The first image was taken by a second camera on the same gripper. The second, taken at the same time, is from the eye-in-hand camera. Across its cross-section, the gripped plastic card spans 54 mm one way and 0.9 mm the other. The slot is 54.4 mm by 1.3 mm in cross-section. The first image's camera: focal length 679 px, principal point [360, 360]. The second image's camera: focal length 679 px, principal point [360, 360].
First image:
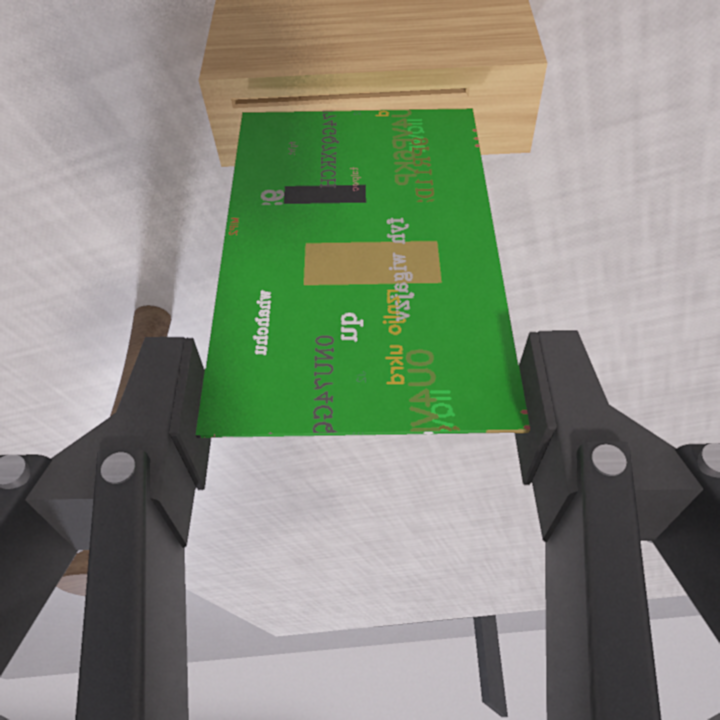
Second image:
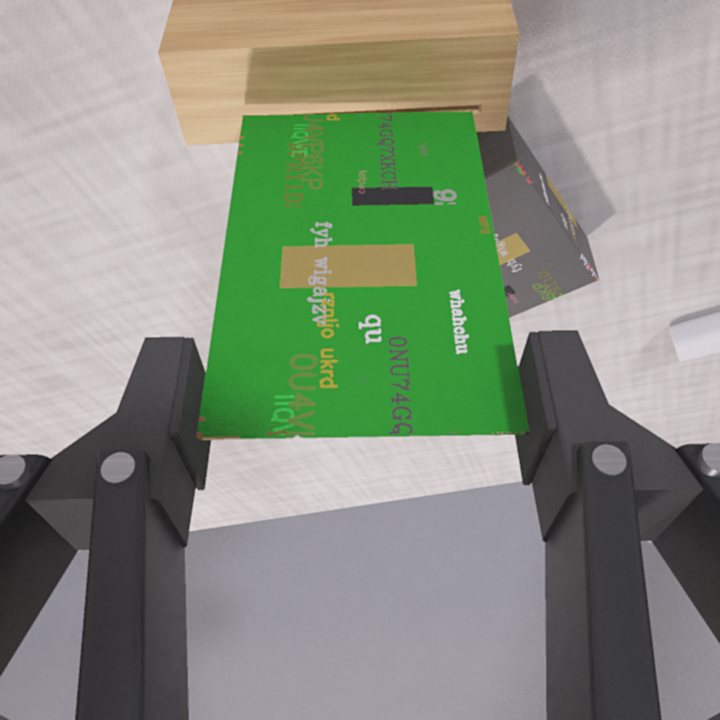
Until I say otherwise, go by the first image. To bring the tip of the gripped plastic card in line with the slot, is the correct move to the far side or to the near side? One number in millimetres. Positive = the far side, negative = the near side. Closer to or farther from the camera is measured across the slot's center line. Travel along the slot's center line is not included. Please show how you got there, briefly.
The first image: leading end at [357, 111], slot at [349, 97]
The second image: leading end at [357, 114], slot at [364, 114]
Let g be the gap along the axis, d the offset away from the first image's camera, and s the offset to the right in the first image
s ≈ 1.8 mm
In the first image it looks 2.9 mm out along the axis: 0.56 g + 0.83 d - 0.01 s = 2.9
In the second image it looks -0.1 mm out along the axis: 0.57 g - 0.82 d - 0.02 s = -0.1
Solving: g = 2.5 mm, d = 1.8 mm
So: -1.8

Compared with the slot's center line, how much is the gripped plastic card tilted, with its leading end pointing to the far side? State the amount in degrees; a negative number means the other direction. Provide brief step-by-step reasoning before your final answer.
If it were straight, the gripped plastic card would be seen about 35° from end-on
It's seen about 35° from end-on
Its back end leans 35 - 35 = 0°
So: 0

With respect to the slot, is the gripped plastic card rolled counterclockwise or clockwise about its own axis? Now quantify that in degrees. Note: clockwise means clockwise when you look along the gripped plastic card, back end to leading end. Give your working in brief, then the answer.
Across its leading end, its midline runs from [248, 113] to [466, 109]
Matched to the slot, that would run from [248, 116] to [467, 105]
So it's rolled about 2° clockwise
So: 2° clockwise
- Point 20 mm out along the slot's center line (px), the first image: [350, 152]
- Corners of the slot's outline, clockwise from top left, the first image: [238, 100], [462, 89], [461, 94], [239, 105]
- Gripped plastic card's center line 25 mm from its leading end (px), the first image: [358, 182]
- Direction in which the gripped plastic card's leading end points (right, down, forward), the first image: [-0.01, -0.82, 0.57]
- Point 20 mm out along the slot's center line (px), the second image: [366, 169]
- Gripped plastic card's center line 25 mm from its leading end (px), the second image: [358, 185]
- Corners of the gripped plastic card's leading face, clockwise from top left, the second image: [248, 114], [466, 110], [466, 114], [249, 117]
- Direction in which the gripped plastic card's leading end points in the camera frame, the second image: [-0.01, -0.82, 0.58]
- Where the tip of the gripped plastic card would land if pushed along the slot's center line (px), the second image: [357, 107]
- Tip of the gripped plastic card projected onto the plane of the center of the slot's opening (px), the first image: [357, 104]

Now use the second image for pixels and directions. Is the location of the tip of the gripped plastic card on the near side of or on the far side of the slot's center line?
Near side

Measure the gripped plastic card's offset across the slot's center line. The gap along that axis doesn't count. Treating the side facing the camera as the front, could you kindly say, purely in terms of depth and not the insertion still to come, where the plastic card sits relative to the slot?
In front of it
